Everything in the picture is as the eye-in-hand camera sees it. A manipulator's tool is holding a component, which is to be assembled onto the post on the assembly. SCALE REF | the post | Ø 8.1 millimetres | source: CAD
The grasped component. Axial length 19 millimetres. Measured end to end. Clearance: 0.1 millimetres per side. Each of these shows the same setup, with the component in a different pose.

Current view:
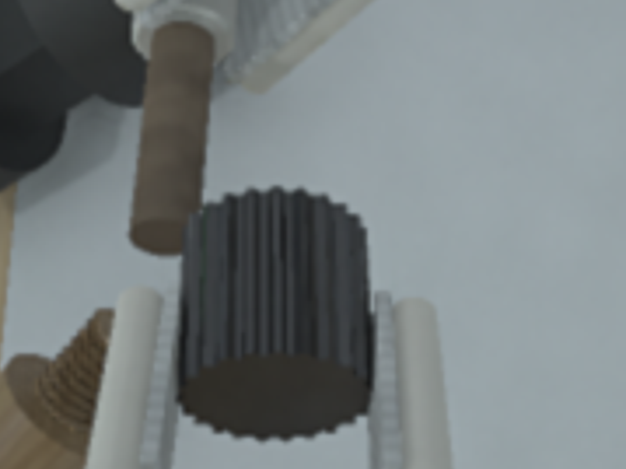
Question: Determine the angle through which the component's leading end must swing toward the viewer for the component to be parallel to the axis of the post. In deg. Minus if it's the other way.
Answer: 0.2
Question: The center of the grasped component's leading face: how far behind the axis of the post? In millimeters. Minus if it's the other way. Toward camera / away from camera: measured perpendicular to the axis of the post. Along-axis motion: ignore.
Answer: -4
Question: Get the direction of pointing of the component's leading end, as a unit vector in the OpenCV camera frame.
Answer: [-0.01, -0.79, 0.61]

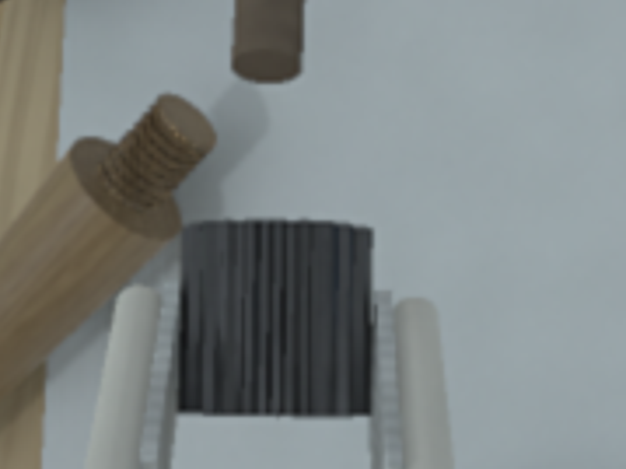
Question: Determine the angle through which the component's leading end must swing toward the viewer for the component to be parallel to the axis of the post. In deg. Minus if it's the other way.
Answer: -16.3
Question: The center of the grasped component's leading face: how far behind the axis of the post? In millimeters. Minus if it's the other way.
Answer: 3
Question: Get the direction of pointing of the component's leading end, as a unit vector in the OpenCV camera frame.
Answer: [0.01, -0.98, 0.18]

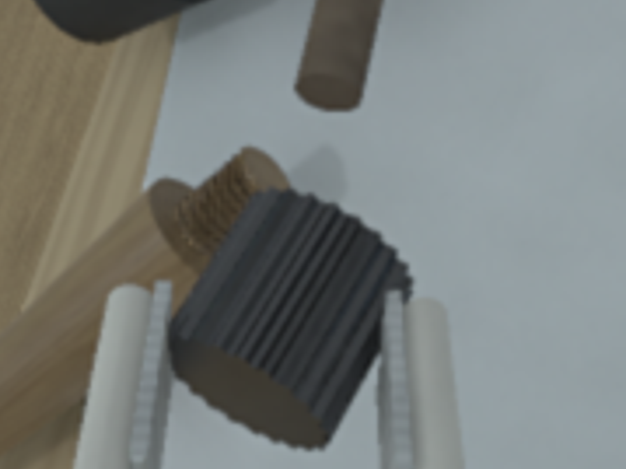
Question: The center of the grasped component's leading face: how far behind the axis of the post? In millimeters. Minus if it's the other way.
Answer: 1
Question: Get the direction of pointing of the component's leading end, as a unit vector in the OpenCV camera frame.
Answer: [0.48, -0.74, 0.46]

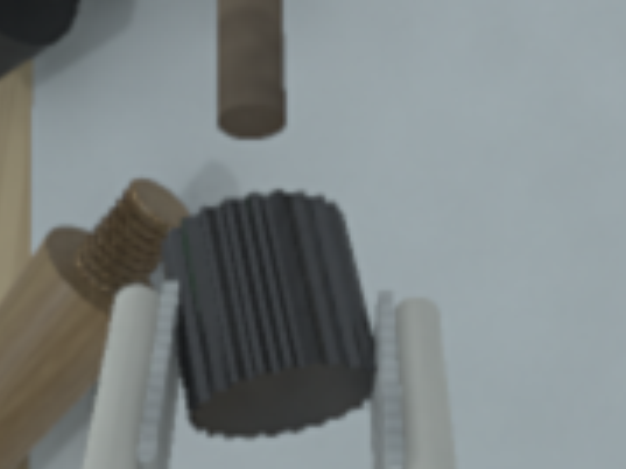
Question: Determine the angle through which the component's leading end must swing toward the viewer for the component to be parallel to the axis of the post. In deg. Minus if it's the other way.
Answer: -0.2
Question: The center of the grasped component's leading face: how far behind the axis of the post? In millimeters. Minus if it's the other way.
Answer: 1
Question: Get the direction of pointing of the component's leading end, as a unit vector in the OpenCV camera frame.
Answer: [-0.19, -0.84, 0.50]

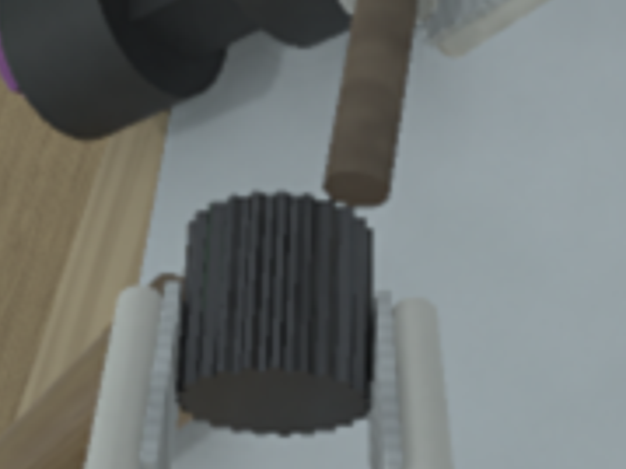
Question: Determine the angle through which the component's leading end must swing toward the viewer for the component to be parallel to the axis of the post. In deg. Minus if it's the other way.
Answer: -3.1
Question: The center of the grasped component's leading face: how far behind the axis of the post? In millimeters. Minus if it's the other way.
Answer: -5
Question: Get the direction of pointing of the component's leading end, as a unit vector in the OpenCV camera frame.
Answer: [0.03, -0.86, 0.52]

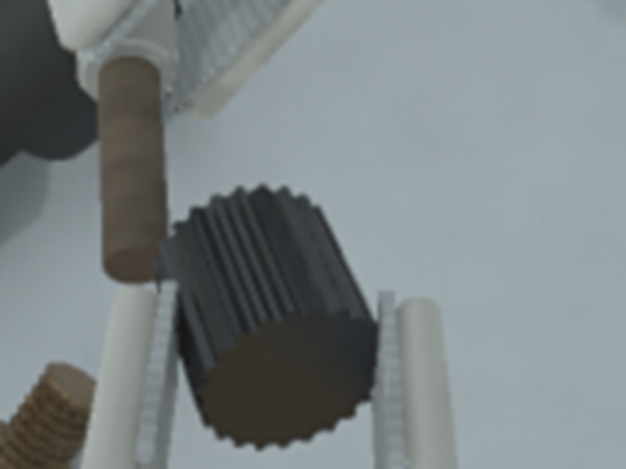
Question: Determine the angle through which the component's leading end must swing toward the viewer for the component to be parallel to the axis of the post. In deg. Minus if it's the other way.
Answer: 12.1
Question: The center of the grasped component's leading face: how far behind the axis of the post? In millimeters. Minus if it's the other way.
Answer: -5
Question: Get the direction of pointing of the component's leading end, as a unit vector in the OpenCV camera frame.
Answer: [-0.29, -0.59, 0.75]

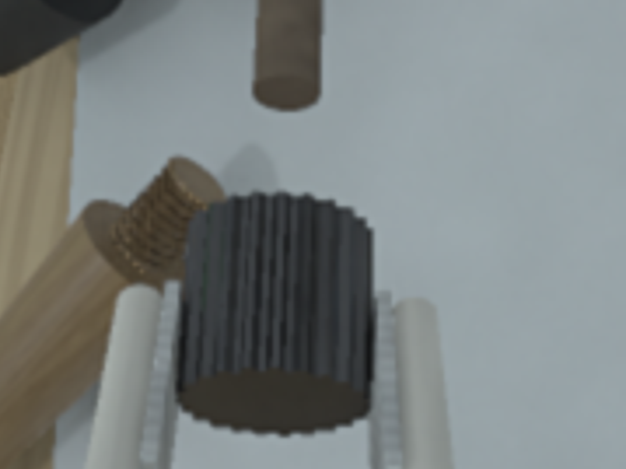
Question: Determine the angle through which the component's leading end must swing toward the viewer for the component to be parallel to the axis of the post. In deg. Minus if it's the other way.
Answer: 0.0
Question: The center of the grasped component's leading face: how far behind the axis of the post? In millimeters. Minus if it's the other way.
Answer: 0
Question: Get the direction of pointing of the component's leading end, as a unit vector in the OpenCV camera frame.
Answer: [0.03, -0.86, 0.52]

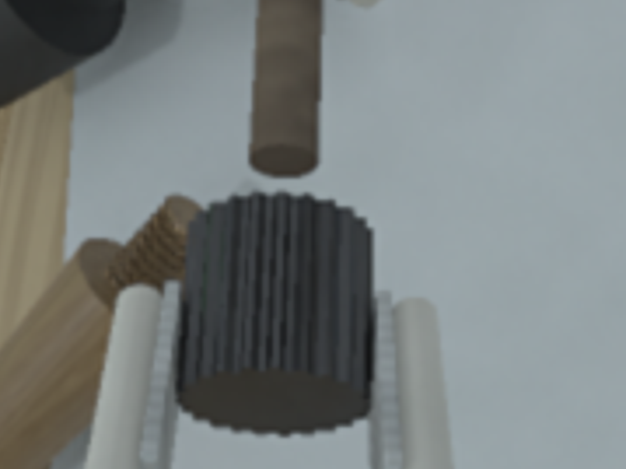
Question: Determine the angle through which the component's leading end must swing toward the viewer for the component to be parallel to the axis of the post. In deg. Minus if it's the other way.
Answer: 0.0
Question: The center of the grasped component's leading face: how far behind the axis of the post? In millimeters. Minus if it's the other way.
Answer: 0
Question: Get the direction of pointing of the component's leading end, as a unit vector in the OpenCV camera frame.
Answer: [0.03, -0.86, 0.52]
